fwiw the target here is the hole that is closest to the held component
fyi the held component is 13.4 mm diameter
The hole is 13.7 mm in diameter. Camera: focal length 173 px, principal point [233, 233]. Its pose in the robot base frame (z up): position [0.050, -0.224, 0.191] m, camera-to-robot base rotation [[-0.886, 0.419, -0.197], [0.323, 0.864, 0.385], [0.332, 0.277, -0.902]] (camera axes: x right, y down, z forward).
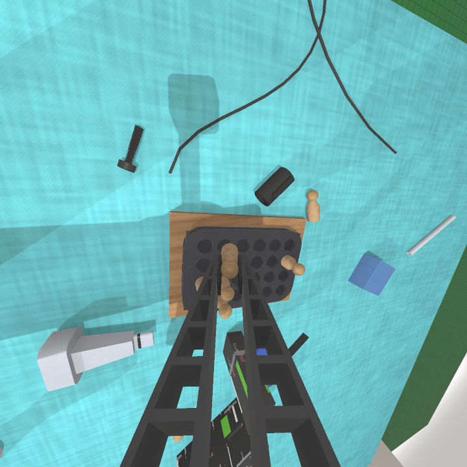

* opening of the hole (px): [224, 246]
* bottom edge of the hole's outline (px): [224, 253]
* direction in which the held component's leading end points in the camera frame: [-0.02, -0.34, 0.94]
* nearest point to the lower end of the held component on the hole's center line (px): [229, 252]
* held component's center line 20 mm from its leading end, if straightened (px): [238, 260]
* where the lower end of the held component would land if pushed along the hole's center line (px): [224, 244]
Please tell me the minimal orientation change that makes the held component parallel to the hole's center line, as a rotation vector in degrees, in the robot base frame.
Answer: [-4, -18, 0]
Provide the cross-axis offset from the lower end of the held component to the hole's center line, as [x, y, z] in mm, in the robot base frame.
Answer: [0.5, 1.9, 0.0]
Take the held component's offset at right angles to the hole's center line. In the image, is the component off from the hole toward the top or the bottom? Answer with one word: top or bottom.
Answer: top
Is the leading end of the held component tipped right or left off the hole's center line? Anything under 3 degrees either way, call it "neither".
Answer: right
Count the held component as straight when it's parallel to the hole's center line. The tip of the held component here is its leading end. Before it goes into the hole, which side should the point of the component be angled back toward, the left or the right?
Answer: It should be angled back toward the left.
